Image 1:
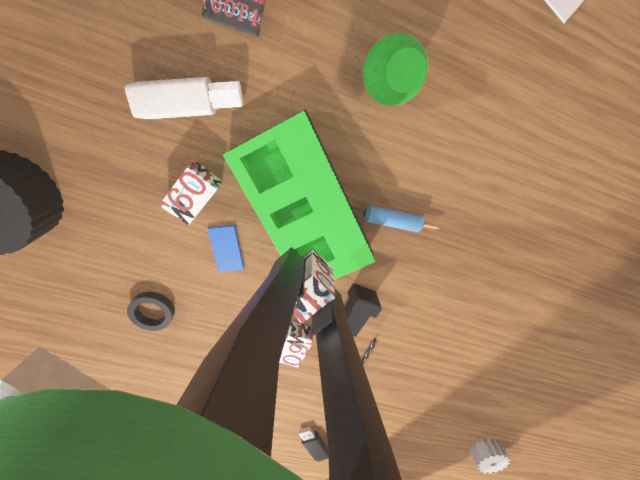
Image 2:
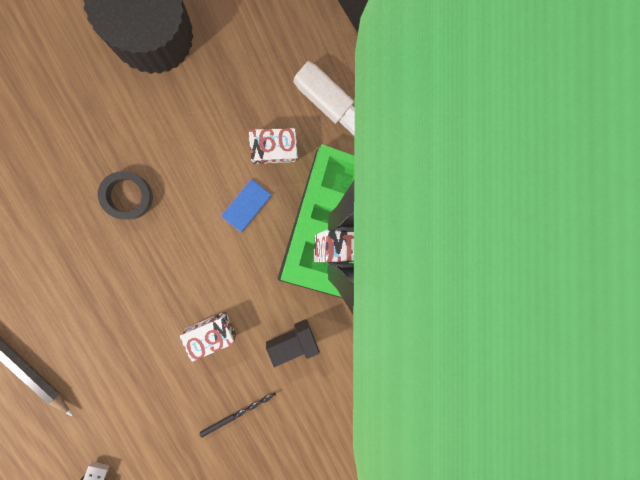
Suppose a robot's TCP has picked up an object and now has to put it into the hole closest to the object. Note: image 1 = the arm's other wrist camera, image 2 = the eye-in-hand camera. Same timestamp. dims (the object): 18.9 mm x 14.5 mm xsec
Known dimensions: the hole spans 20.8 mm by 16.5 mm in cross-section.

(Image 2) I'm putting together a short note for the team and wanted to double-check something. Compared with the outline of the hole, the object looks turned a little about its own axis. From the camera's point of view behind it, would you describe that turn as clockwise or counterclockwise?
Counterclockwise
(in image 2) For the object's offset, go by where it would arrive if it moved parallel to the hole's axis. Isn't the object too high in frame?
Yes
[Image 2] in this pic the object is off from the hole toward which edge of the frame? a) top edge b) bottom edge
a
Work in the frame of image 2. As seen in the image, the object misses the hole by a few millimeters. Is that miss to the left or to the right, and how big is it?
To the right, 1 mm
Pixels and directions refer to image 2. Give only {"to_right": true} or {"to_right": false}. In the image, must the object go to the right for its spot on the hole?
{"to_right": false}
